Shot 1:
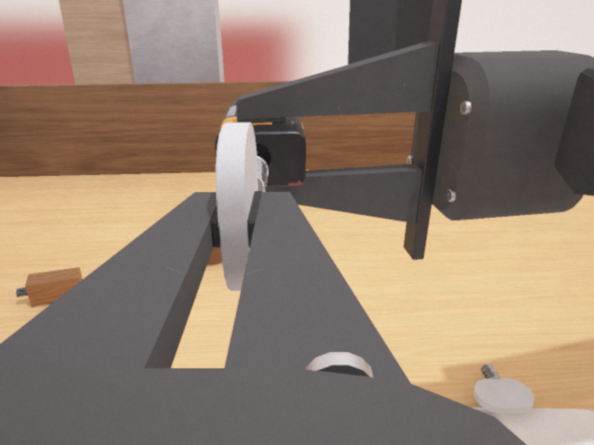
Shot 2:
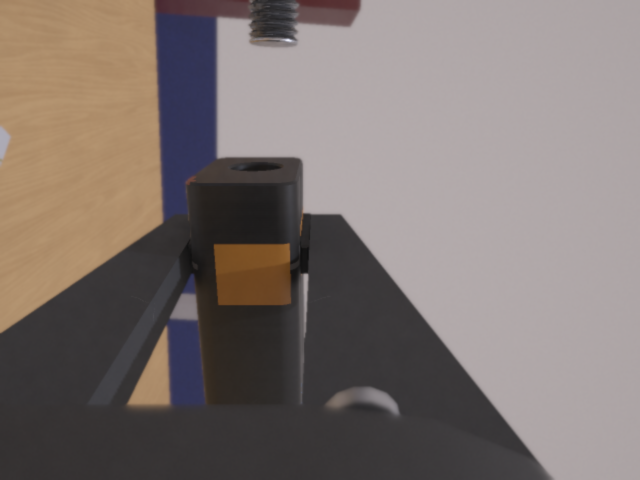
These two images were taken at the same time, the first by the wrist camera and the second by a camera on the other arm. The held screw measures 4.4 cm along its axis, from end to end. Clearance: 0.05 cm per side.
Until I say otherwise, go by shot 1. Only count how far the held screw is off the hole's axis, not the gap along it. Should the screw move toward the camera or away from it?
away
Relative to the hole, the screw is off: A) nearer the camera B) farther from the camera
A
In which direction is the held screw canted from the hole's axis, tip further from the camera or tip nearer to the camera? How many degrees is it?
1 degree further
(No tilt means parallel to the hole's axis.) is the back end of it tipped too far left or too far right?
left
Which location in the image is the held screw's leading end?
(252, 170)
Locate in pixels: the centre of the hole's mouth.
(255, 158)
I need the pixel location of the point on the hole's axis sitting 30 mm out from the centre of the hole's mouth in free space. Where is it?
(251, 191)
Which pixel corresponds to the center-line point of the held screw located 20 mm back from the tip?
(245, 194)
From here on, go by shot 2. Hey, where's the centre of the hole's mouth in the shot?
(256, 166)
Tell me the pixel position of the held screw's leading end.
(273, 44)
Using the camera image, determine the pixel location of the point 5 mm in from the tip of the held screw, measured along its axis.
(273, 16)
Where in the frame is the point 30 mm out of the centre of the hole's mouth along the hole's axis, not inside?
(249, 11)
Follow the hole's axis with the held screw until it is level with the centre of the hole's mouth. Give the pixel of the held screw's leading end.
(277, 166)
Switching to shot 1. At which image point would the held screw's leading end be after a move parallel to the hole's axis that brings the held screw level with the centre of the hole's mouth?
(255, 146)
